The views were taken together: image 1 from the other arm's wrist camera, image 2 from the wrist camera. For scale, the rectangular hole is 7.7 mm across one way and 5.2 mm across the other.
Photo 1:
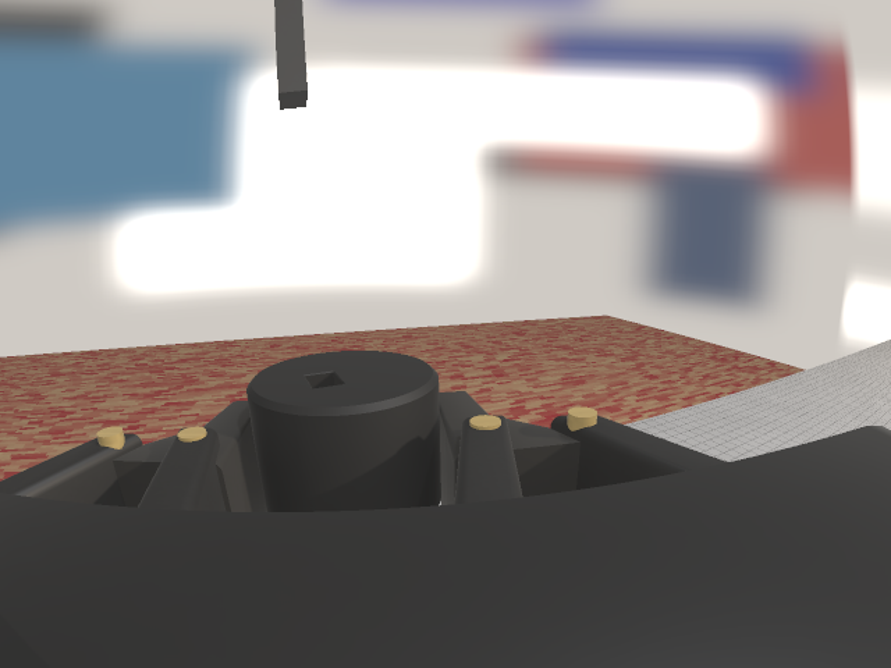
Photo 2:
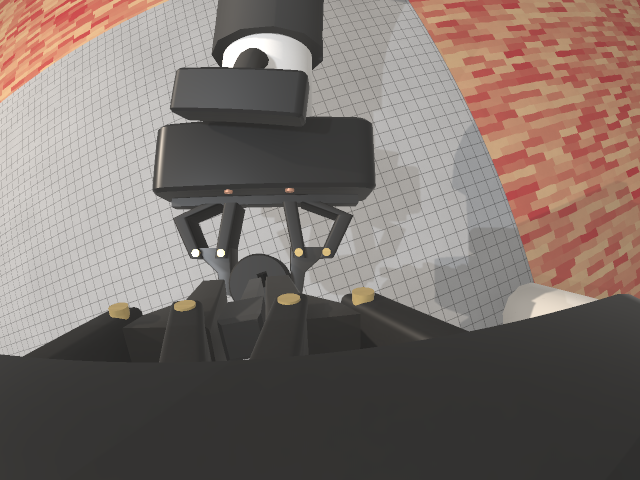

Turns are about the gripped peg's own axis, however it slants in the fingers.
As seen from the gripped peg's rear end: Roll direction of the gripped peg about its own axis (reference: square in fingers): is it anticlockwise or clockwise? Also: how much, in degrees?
7 degrees anticlockwise
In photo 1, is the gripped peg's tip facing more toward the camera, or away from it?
toward
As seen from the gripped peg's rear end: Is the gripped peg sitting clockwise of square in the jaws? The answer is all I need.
no
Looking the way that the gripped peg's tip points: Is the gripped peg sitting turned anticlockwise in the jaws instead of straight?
yes
